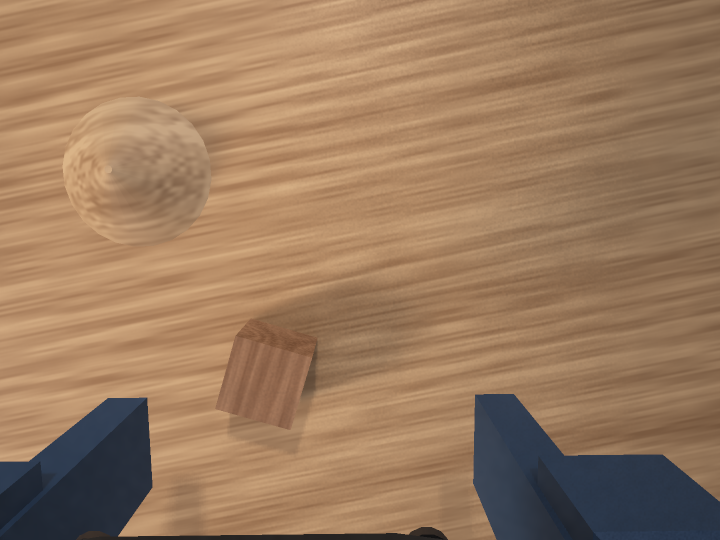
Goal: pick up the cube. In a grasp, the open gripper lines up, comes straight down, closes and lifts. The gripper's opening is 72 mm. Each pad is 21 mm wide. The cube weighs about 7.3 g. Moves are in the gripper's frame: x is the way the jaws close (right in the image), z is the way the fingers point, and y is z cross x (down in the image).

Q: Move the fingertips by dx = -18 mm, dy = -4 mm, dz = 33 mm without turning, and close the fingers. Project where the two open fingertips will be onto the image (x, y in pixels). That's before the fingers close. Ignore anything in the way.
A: [131, 377] and [385, 374]

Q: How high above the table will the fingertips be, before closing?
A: 27 mm

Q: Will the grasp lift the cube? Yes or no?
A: No
